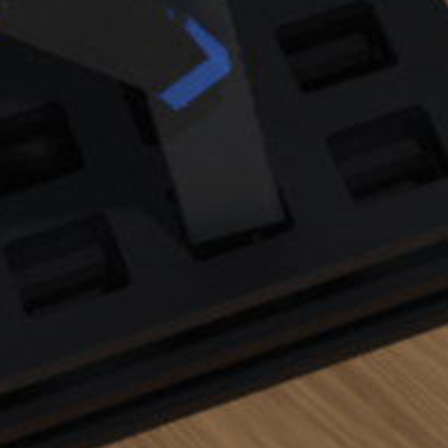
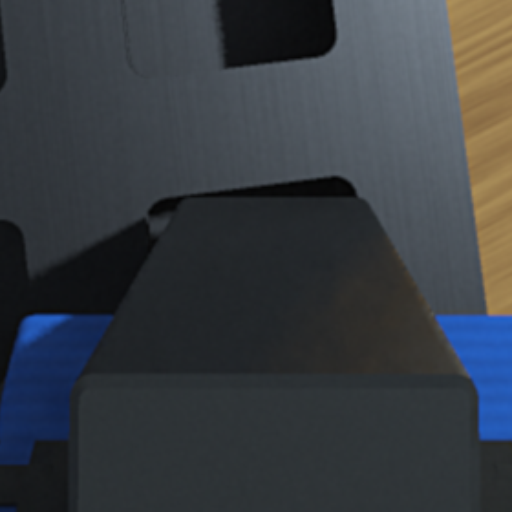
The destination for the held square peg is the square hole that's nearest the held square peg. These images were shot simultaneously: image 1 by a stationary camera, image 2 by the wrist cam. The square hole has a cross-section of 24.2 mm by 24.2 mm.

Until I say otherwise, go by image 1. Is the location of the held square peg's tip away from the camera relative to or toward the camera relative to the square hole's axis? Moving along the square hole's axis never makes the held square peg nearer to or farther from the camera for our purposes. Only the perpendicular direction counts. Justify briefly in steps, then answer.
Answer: Tip at (230, 201), square hole at (229, 209)
Gap along the axis ≈ 3.4 mm
Pushed straight in, it lands at (233, 212)
Its miss has a component of 3.5 px toward the camera
Scale that way ≈ 3.33 px/mm
Offset = 3.5 / 3.33 = 1.1 mm
Final answer: Toward
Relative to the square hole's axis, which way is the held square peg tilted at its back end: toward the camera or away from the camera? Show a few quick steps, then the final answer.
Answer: If it were straight, the held square peg would be seen about 43° from end-on
It's seen about 48° from end-on
Its back end leans 48 - 43 = 5° away from the camera, so its tip points toward the camera
Final answer: Away
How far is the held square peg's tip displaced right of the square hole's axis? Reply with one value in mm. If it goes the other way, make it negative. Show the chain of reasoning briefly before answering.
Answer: Tip at (230, 201), square hole at (229, 209)
Gap along the axis ≈ 3.4 mm
Pushed straight in, it lands at (233, 212)
Its miss has a component of 2.4 px right
Scale that way ≈ 4.56 px/mm
Offset = 2.4 / 4.56 = 0.5 mm
Final answer: 0.5
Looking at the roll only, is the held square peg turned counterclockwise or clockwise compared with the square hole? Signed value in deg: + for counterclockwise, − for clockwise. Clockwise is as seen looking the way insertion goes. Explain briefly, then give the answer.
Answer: Across its tip, its midline runs from (186, 213) to (274, 190)
Matched to the square hole, that would run from (187, 217) to (273, 186)
So it's rolled about 7° clockwise
Final answer: -7
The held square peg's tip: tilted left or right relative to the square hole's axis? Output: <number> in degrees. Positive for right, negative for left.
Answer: 1
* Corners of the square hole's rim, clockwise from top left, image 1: (162, 189), (265, 155), (298, 228), (193, 264)
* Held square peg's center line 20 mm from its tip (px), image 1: (211, 135)
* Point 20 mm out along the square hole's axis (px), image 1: (214, 147)
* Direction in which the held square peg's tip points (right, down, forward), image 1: [0.12, 0.68, 0.72]
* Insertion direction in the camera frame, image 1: [0.07, 0.64, 0.77]
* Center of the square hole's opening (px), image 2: (262, 294)
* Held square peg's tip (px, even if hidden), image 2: (274, 294)
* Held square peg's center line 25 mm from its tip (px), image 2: (274, 345)
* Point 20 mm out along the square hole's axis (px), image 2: (276, 327)
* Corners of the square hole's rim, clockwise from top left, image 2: (142, 200), (355, 172), (382, 389), (167, 420)
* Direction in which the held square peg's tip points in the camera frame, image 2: [0.00, 0.07, 1.00]
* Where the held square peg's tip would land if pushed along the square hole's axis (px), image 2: (271, 289)
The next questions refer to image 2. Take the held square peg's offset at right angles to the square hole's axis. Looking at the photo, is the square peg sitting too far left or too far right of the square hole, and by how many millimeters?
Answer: Too far right, 1.1 mm
